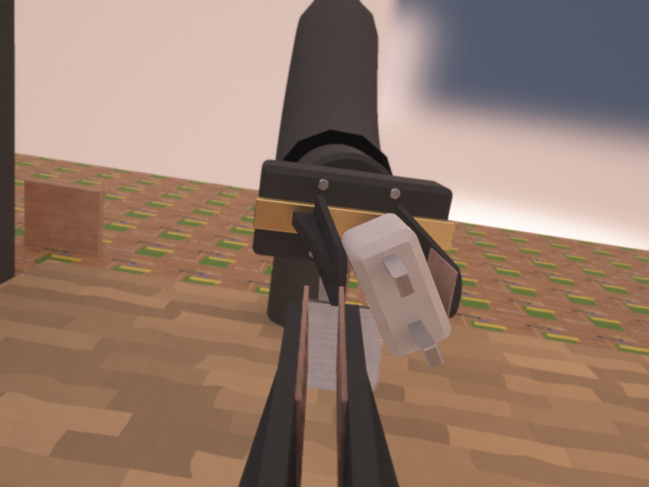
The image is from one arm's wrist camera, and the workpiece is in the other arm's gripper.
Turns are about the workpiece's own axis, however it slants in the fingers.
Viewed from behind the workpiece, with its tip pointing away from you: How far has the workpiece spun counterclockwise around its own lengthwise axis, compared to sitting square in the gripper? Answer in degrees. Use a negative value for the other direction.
-30
